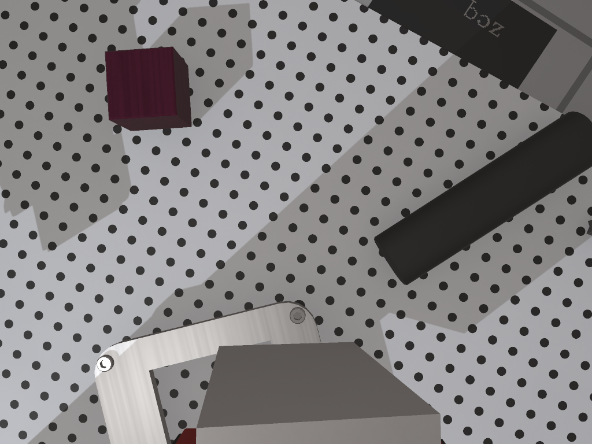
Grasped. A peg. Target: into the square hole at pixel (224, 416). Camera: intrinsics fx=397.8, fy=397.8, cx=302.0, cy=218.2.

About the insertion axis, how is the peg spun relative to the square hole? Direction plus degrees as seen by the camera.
CW 15°
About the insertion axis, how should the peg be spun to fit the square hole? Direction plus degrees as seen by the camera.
CCW 15°
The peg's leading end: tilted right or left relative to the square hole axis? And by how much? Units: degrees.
8° left
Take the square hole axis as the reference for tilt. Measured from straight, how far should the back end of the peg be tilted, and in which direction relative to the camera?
7°, away from the camera
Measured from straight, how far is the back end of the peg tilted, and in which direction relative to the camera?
7°, toward the camera
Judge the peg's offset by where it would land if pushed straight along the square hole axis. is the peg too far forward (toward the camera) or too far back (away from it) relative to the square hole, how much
too far forward, 17 mm
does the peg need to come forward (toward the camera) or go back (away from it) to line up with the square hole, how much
back, 17 mm
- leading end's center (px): (287, 413)
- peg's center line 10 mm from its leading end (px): (291, 428)
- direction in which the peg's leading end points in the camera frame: [-0.14, 0.08, 0.99]
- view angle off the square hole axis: 28°
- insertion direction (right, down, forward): [0.02, 0.01, 1.00]
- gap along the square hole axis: 19 mm
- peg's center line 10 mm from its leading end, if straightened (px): (285, 431)
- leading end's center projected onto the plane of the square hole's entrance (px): (290, 388)
